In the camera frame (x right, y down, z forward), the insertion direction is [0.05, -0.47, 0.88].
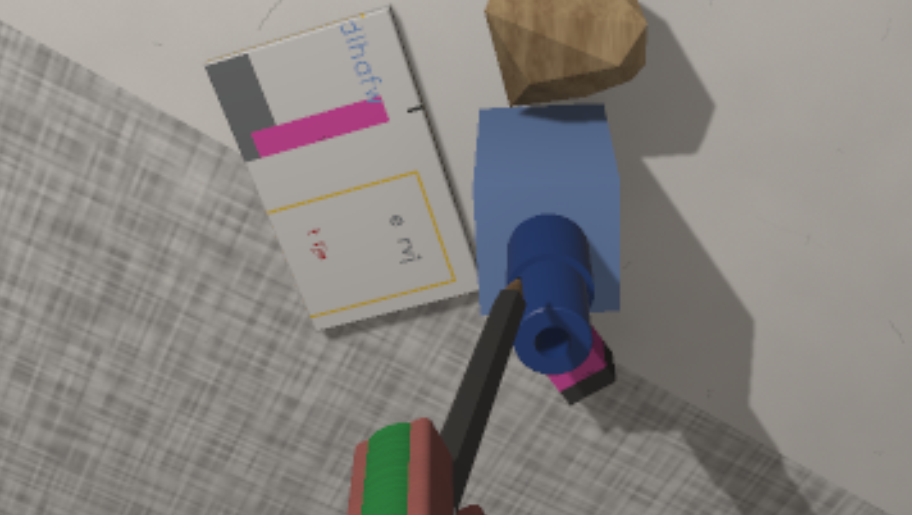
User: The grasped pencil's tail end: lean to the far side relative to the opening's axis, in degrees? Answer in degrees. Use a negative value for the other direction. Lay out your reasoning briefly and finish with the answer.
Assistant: Leading end at (519, 277)
50 mm back along its center line: (485, 369)
If it were straight, that would be at (520, 395)
The difference has a component of 24.5 px to the near side
At about 4.34 px/mm, that's 24.5 / 4.34 = 5.6 mm
Its tail end leans asin(5.6 / 50) = 6° that way, so its leading end points to the far side
Final answer: -6

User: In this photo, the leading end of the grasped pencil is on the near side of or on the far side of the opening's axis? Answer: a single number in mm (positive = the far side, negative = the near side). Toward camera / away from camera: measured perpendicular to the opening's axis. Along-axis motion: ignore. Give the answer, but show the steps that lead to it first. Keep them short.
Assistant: Leading end at (519, 277), opening at (553, 342)
Gap along the axis ≈ 5.4 mm
Pushed straight in, it lands at (519, 267)
Its miss has a component of 76.3 px to the near side
Scale that way ≈ 3.61 px/mm
Offset = 76.3 / 3.61 = 21.1 mm
Final answer: -21.1

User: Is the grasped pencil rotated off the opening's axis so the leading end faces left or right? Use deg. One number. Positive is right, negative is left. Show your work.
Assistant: Leading end at (519, 277)
50 mm back along its center line: (485, 369)
If it were straight, that would be at (520, 395)
The difference has a component of 33.3 px left
At about 5.14 px/mm, that's 33.3 / 5.14 = 6.5 mm
Its tail end leans asin(6.5 / 50) = 7° that way, so its leading end points right
Final answer: +7
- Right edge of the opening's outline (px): (571, 342)
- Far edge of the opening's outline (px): (553, 358)
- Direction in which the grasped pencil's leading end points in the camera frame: [0.19, -0.37, 0.91]
